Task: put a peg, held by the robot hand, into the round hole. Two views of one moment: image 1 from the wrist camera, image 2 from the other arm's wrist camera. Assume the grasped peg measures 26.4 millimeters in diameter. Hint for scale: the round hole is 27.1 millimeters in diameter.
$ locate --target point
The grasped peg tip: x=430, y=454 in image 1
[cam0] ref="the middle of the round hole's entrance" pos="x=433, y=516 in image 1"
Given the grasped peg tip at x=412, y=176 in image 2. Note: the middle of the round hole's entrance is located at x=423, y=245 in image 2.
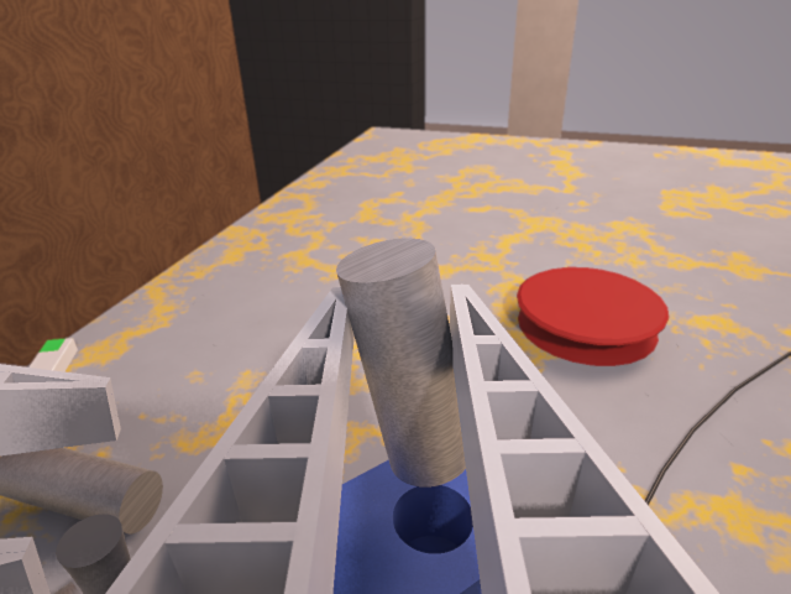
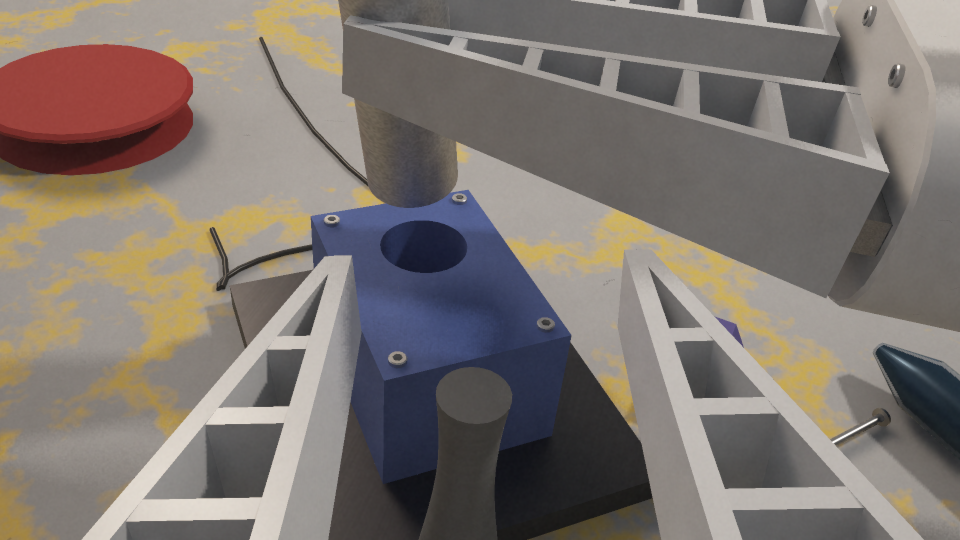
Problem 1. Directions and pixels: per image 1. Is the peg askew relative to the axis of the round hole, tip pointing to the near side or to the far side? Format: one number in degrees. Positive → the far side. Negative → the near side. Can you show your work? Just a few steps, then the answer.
If it were straight, the peg would be seen about 43° from end-on
It's seen about 47° from end-on
Its top leans 47 - 43 = 4° to the far side, so its tip points to the near side
Answer: -4
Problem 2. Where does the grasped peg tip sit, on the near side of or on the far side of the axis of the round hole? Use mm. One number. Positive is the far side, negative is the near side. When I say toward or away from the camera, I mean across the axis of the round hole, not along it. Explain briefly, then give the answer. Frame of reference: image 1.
Image 1: tip at x=430, y=454, round hole at x=433, y=516
Image 2: tip at x=412, y=176, round hole at x=423, y=245
Let g be the gap along the axis, d the offset away from image 1's camera, and s the offset to the right in image 1
s ≈ -1.1 mm
In image 1 it looks 18.3 mm out along the axis: 0.6 g + 0.8 d = 18.3
In image 2 it looks -4.2 mm across the axis (right is positive): -0.96 d + 0.28 s = -4.2
Solving: g = 25.1 mm, d = 4.1 mm
Answer: 4.1
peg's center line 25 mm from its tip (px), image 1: x=416, y=391
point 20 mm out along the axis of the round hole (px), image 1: x=433, y=475
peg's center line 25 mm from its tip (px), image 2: x=405, y=107
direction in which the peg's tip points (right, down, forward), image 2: [0.02, 0.67, 0.74]
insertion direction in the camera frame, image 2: [-0.08, 0.78, 0.62]
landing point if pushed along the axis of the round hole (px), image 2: x=410, y=244
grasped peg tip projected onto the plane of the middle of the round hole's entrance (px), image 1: x=429, y=506
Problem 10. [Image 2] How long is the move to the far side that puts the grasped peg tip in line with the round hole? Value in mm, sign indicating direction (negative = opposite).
-0.1
